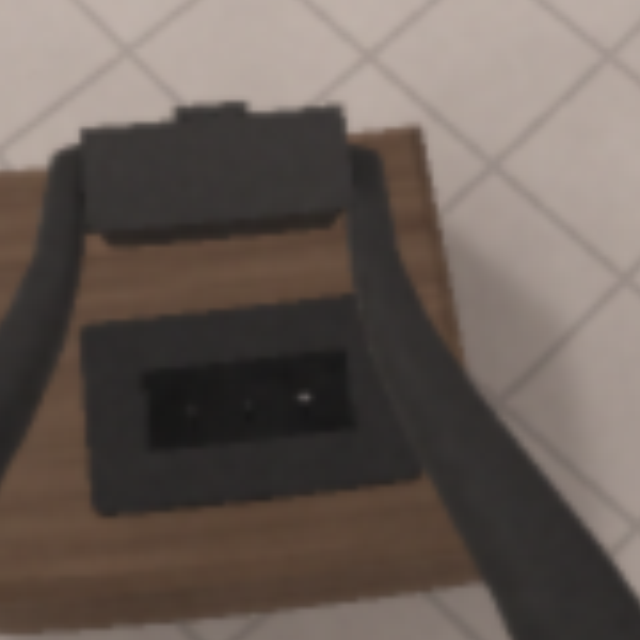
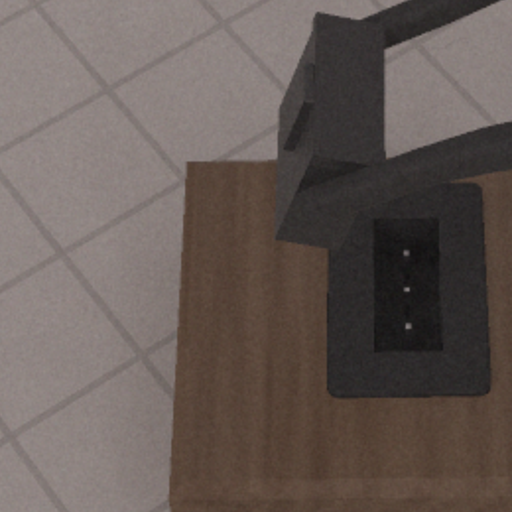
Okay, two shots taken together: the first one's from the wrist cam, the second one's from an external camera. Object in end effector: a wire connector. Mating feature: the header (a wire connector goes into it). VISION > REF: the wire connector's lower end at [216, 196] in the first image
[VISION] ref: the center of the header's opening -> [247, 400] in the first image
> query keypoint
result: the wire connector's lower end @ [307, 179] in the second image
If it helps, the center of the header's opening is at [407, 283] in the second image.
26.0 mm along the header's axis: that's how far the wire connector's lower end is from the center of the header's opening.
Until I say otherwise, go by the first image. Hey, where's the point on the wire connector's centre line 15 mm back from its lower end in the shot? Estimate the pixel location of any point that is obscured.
[216, 175]

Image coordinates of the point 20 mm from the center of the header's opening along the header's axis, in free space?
[240, 338]

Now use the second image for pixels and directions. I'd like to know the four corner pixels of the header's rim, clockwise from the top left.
[372, 218], [438, 217], [442, 351], [374, 352]

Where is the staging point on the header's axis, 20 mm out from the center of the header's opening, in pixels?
[405, 200]

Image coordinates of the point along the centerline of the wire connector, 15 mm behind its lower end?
[339, 110]

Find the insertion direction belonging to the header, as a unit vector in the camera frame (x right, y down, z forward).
[0.04, 0.62, 0.79]

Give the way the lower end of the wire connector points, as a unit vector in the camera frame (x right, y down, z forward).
[-0.27, 0.60, 0.75]

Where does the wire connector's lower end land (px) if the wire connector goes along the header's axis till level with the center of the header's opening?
[315, 289]

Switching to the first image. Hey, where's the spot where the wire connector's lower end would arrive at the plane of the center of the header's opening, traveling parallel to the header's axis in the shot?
[228, 293]

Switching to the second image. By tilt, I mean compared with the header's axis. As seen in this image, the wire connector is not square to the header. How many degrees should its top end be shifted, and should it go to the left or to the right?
18 degrees, to the left

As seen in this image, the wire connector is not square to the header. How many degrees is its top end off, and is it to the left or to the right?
18 degrees, to the right

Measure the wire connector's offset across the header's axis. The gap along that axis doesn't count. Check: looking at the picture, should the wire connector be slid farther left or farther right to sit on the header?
Farther right

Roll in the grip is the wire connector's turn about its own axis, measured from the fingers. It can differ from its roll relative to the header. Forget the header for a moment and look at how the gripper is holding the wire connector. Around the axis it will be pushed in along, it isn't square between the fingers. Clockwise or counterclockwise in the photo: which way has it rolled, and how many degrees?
counterclockwise, 6 degrees

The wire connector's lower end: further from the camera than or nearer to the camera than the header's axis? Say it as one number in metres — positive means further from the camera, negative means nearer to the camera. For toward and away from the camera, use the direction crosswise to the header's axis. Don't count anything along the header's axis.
-0.0003

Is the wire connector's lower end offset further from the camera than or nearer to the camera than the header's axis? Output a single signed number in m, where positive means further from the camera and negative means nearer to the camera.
-0.0003

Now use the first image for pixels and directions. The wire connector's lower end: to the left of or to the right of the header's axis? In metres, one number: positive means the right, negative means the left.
-0.0007

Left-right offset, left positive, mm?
0.7 mm
